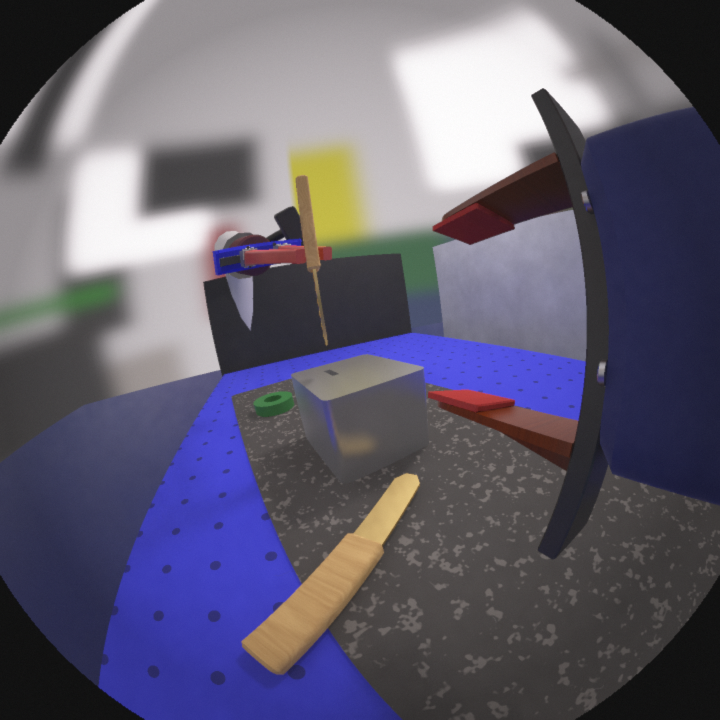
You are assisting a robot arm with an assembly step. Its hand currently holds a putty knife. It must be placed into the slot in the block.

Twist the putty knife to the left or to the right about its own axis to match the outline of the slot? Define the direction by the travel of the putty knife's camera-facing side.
Right

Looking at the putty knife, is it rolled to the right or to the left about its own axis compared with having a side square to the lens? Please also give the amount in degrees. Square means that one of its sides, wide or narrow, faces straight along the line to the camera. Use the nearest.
2° right

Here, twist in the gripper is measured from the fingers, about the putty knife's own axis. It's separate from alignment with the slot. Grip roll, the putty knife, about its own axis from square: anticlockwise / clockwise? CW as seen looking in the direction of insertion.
Clockwise

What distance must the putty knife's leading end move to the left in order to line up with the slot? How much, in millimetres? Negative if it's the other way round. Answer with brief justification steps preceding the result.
Leading end at (326, 344), slot at (331, 372)
Gap along the axis ≈ 24.3 mm
Pushed straight in, it lands at (331, 372)
Its miss has a component of 0.5 px to the right
Scale that way ≈ 1.19 px/mm
Offset = 0.5 / 1.19 = 0.4 mm
So: 0.4
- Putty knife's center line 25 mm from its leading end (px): (321, 314)
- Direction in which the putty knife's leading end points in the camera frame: [0.15, 0.96, 0.23]
